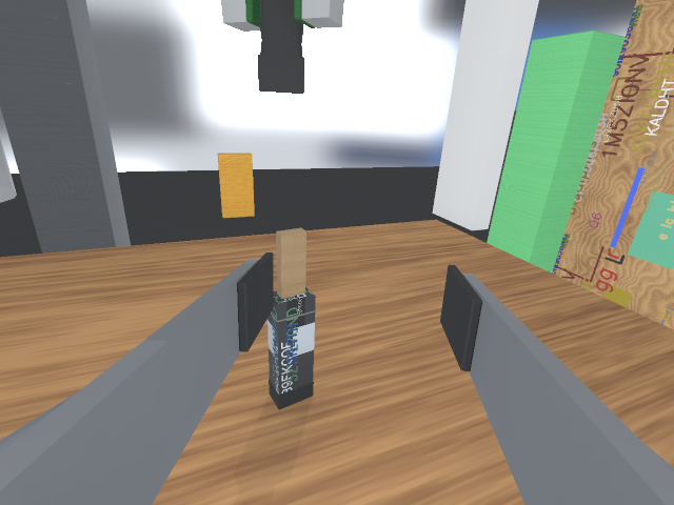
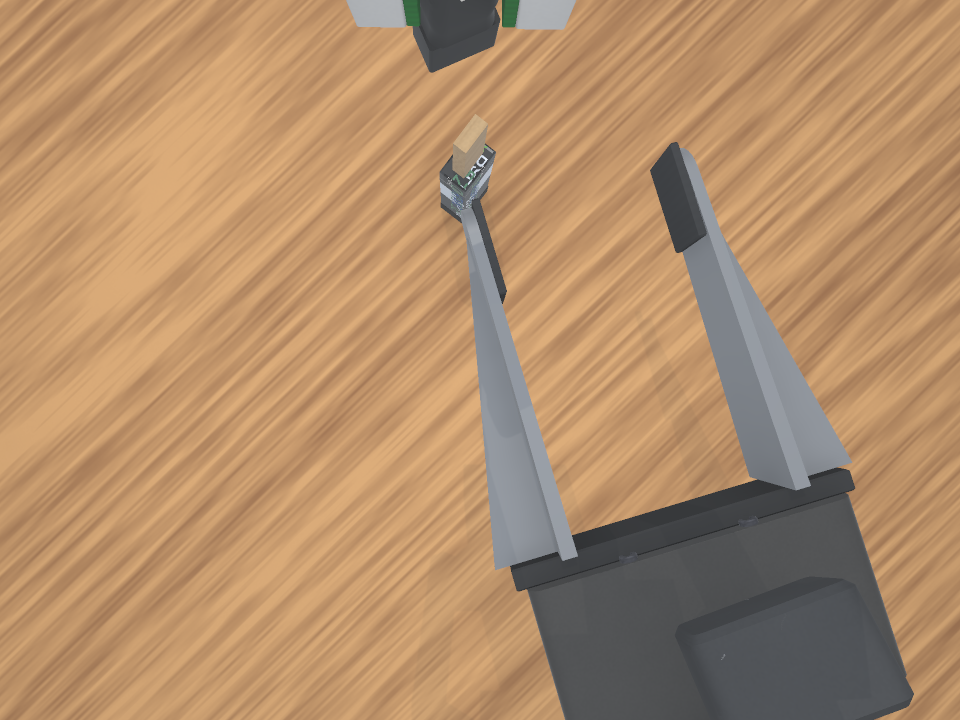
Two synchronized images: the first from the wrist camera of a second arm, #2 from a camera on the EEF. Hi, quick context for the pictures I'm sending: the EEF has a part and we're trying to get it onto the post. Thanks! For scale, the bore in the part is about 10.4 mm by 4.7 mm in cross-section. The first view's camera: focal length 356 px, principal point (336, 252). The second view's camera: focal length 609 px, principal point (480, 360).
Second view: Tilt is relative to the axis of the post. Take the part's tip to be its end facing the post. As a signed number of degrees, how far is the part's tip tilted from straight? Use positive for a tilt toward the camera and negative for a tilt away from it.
-3°
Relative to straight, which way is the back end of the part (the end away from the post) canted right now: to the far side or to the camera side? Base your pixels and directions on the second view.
Camera side
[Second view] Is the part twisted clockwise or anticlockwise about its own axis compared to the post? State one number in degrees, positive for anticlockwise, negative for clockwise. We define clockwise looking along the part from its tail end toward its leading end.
-28
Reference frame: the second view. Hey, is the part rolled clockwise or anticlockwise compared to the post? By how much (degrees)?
28° clockwise
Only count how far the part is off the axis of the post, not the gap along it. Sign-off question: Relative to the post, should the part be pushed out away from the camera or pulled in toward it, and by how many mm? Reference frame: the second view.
In toward the camera, 2.4 mm
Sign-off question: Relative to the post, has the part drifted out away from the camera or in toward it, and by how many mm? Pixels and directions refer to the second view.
Out away from the camera, 2.4 mm
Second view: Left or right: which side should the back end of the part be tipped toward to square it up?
Left
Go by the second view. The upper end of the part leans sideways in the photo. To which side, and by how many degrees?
Right, 2°
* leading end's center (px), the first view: (282, 92)
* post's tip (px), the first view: (291, 231)
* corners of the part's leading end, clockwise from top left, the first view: (258, 91), (261, 90), (304, 93), (303, 94)
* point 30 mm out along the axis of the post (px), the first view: (291, 146)
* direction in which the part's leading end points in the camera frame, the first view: [-0.06, 0.90, 0.43]
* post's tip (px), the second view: (470, 133)
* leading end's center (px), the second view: (454, 39)
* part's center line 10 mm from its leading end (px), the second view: (456, 15)
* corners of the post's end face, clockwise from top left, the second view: (475, 113), (488, 123), (465, 153), (452, 143)
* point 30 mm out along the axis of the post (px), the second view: (475, 88)
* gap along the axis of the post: 46.5 mm
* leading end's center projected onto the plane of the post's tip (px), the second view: (452, 123)
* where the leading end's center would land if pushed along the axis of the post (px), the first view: (283, 227)
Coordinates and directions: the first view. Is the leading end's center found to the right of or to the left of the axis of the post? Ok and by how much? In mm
3.0 mm left
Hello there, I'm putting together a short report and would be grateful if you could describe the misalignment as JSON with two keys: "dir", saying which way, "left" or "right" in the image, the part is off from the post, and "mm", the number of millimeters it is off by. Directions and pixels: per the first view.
{"dir": "left", "mm": 3.0}
